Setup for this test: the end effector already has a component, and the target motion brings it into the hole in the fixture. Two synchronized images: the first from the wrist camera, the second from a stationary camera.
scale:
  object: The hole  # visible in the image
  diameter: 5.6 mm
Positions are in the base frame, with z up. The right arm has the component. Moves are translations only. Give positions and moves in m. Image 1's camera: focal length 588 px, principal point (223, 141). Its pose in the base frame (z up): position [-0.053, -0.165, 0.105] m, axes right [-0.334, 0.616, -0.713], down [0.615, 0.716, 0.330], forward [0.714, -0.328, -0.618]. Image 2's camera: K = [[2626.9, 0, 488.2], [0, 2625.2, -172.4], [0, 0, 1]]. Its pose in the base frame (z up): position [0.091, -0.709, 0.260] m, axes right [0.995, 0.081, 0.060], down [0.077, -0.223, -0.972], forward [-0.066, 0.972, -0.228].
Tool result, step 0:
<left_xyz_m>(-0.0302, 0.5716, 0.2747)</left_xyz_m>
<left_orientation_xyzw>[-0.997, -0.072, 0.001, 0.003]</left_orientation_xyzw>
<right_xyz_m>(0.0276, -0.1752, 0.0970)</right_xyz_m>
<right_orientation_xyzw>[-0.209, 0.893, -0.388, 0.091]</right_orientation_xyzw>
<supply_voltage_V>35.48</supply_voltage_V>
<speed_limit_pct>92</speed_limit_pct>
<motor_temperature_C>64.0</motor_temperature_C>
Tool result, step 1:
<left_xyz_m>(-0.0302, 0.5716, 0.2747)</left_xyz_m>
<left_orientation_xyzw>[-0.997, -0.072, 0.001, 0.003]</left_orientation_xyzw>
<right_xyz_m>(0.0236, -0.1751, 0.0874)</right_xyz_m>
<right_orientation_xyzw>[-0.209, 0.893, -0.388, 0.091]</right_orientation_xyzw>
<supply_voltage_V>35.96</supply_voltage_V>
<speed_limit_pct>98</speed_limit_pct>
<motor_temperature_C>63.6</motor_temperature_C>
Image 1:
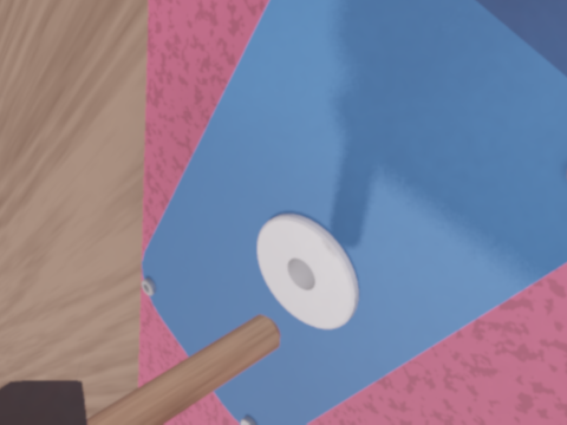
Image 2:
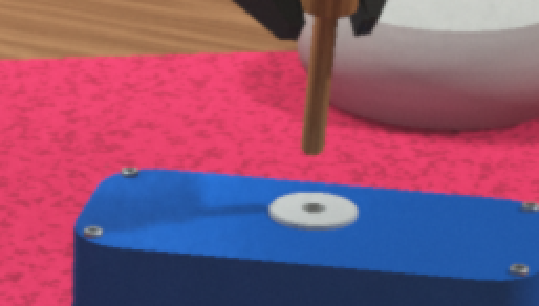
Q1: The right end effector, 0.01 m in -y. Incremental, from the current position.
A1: (0.0000, -0.0100, 0.0000)
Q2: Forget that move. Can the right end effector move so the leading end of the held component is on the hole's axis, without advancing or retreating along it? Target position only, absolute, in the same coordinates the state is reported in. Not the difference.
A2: (0.0250, -0.1788, 0.0874)
